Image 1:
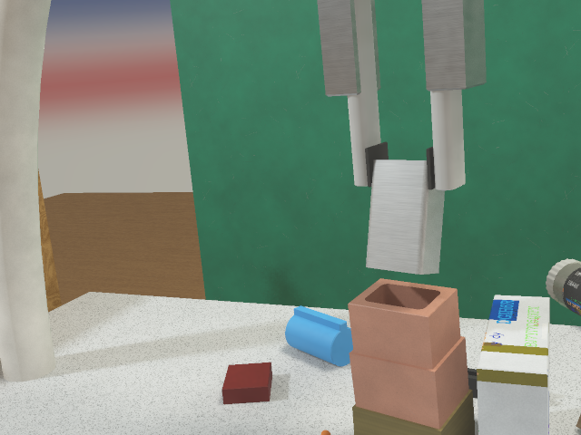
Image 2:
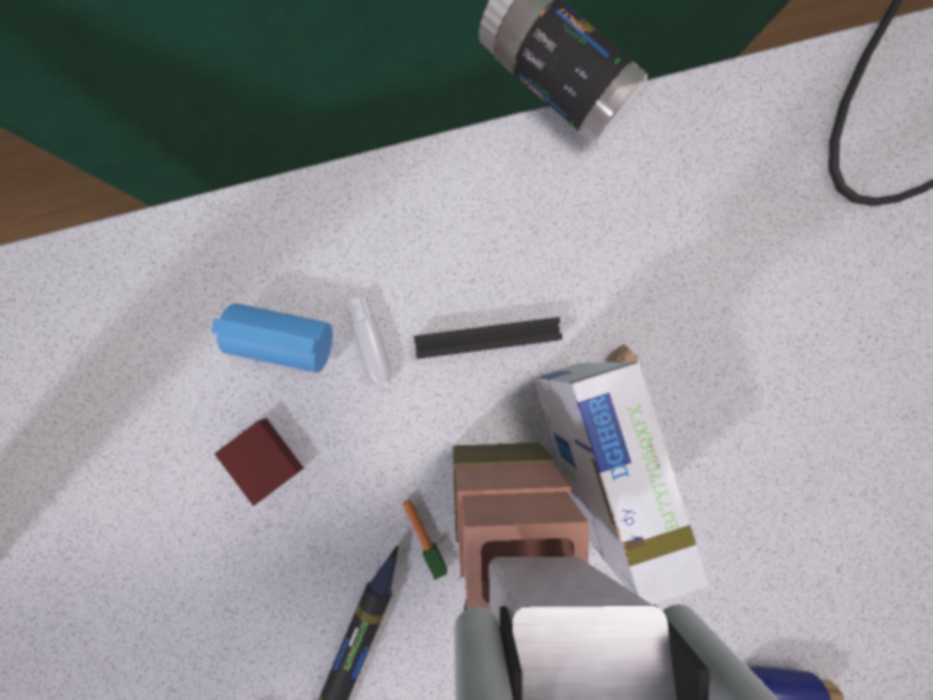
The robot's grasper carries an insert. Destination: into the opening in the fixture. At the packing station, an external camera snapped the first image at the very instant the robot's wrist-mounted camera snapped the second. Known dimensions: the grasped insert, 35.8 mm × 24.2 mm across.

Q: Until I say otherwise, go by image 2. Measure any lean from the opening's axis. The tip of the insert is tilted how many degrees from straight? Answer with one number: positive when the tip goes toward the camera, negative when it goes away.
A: -19°
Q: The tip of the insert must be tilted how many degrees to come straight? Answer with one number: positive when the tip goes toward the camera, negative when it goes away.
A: +19°
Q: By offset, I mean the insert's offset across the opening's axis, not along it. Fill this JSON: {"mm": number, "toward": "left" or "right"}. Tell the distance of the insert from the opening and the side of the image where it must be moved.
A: {"mm": 1.1, "toward": "left"}
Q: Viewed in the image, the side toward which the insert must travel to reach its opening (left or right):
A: Left
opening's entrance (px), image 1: (402, 295)
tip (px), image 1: (402, 270)
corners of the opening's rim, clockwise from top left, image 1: (362, 300), (384, 283), (442, 291), (422, 310)
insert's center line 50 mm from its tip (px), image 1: (408, 182)
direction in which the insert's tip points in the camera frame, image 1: [-0.07, 1.00, 0.02]
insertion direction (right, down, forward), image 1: [0.14, 0.95, 0.28]
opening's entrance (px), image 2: (528, 570)
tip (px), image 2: (538, 593)
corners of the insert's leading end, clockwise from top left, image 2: (488, 557), (584, 556), (590, 630), (490, 631)
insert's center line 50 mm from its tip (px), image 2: (579, 647)
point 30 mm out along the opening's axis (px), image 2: (545, 623)
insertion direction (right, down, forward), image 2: [-0.02, -0.06, 1.00]
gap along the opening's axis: 15.8 mm
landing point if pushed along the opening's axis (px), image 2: (530, 568)
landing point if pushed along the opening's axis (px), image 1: (404, 295)
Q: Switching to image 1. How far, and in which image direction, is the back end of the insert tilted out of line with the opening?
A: 10° to the right
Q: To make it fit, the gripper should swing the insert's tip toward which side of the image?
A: Right
